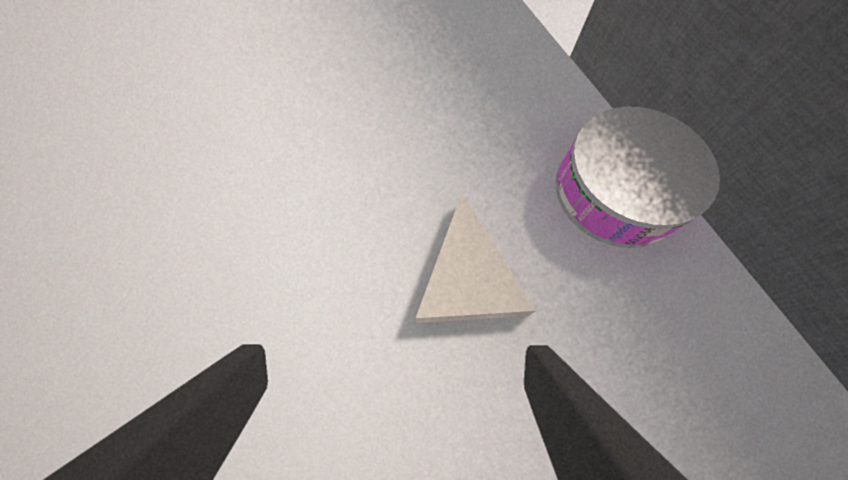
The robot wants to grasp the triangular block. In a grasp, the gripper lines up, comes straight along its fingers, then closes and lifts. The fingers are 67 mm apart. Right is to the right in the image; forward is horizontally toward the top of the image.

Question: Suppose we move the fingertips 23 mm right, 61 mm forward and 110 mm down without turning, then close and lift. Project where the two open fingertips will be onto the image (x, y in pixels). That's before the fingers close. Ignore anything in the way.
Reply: (395, 271) and (505, 271)

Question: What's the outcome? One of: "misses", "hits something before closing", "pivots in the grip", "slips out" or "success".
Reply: hits something before closing

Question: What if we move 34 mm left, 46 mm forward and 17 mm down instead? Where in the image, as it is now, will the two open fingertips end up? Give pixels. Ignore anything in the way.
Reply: (211, 231) and (400, 231)

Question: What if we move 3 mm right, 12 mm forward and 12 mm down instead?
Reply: (299, 325) and (519, 326)
